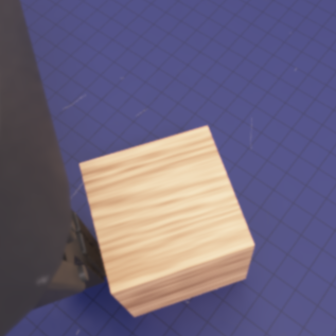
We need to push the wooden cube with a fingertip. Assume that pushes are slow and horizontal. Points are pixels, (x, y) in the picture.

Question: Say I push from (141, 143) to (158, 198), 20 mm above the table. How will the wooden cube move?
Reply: It slides along with almost no turn.
